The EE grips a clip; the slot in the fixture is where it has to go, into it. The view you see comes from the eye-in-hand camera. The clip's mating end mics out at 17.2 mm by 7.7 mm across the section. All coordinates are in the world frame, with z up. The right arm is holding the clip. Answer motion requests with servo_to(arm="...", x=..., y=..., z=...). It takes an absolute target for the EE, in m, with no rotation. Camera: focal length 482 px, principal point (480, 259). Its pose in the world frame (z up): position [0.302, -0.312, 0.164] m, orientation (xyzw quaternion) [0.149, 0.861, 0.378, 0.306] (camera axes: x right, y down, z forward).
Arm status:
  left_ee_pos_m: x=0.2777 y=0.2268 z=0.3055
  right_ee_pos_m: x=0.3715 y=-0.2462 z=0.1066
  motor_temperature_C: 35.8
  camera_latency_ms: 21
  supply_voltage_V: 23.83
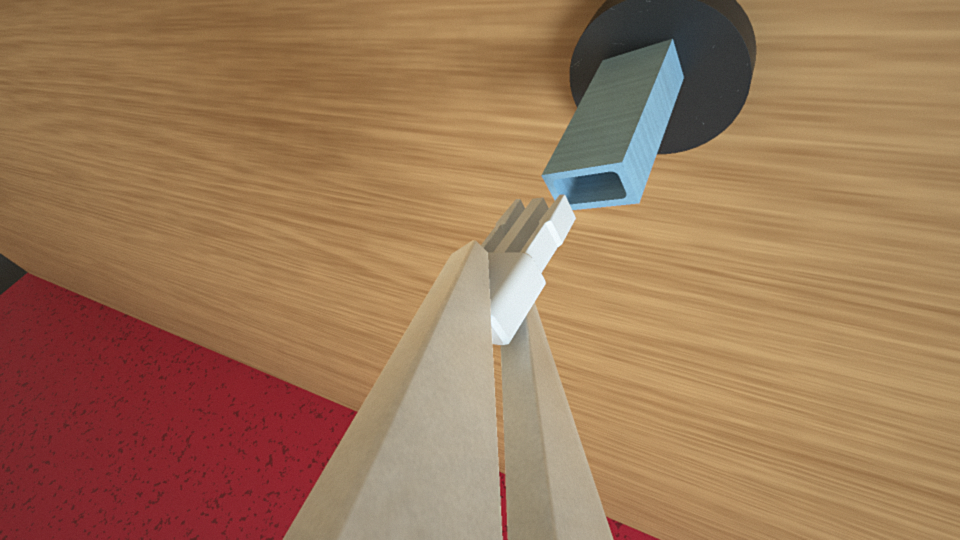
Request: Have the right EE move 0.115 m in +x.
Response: servo_to(arm="right", x=0.4865, y=-0.2462, z=0.1066)
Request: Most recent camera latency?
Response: 21 ms
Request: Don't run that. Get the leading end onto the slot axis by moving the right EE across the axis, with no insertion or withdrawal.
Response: servo_to(arm="right", x=0.3636, y=-0.2429, z=0.1066)
